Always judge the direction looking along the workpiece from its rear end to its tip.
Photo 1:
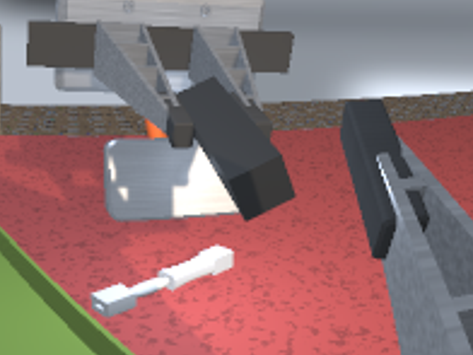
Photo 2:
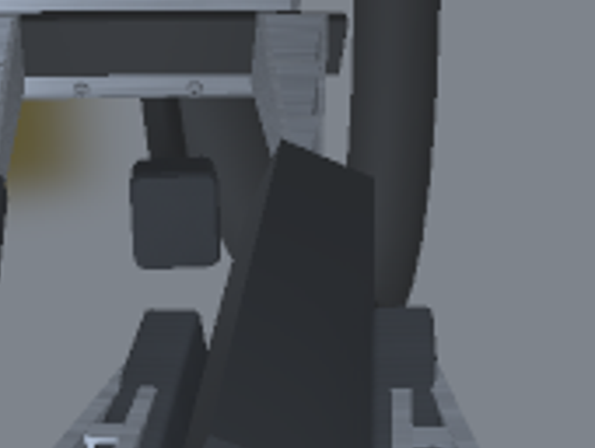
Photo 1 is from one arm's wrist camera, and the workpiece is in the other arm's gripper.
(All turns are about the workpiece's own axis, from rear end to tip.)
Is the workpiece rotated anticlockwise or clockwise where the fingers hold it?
Clockwise

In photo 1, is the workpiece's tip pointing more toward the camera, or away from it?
Toward

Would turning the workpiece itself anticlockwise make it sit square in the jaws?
Yes
